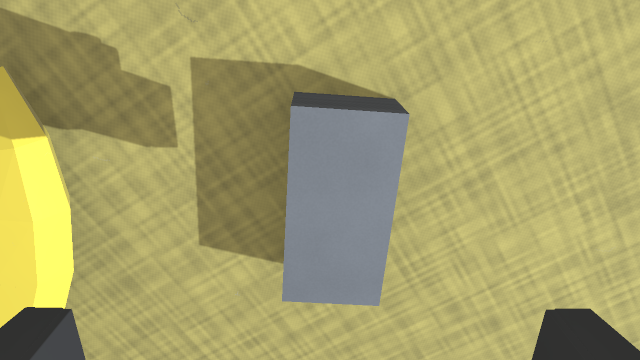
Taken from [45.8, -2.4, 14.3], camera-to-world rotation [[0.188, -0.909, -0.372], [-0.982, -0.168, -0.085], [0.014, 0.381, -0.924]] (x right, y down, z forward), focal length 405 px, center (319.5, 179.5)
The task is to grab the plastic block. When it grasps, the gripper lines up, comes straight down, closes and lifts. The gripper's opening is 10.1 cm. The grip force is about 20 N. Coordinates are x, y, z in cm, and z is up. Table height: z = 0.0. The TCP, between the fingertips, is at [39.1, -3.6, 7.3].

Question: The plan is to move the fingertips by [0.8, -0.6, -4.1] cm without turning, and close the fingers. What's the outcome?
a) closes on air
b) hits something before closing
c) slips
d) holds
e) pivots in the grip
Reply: a
